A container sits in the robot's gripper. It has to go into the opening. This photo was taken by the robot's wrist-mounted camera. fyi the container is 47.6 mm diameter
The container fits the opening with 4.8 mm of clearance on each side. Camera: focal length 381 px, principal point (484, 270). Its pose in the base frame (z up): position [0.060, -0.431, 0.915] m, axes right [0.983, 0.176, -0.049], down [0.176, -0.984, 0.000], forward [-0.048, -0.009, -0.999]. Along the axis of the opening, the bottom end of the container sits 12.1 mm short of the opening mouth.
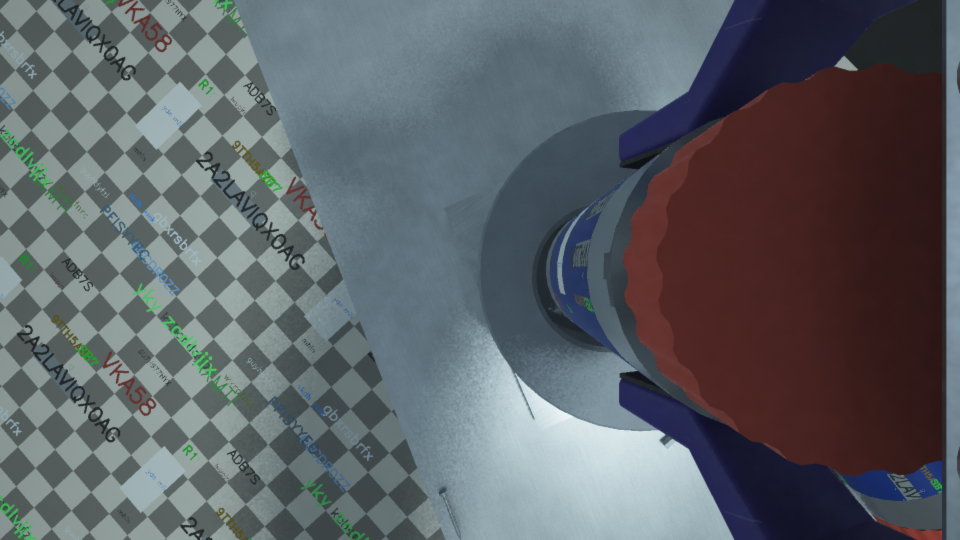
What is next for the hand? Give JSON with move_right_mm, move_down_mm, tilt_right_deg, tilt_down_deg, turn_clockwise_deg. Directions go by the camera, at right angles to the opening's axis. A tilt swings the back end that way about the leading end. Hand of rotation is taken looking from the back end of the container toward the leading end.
{"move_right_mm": 2.7, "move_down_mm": 3.0, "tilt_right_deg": 0, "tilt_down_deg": 0, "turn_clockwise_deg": 0}
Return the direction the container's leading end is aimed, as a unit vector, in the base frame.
[0.00, 0.00, -1.00]
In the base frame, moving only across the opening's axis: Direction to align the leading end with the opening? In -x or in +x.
+x
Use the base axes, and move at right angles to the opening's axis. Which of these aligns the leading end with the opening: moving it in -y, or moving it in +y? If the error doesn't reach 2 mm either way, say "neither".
-y
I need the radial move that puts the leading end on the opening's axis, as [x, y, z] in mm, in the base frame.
[3.1, -2.5, 0.0]
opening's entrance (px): (607, 277)
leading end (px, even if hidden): (608, 270)
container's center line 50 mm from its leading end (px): (664, 270)
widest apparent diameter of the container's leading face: 117 px
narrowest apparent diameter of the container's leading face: 114 px
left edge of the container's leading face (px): (550, 270)
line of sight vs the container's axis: 15°
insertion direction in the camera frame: [0.05, 0.00, 1.00]
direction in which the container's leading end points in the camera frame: [0.05, 0.00, 1.00]
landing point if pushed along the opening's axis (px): (600, 270)
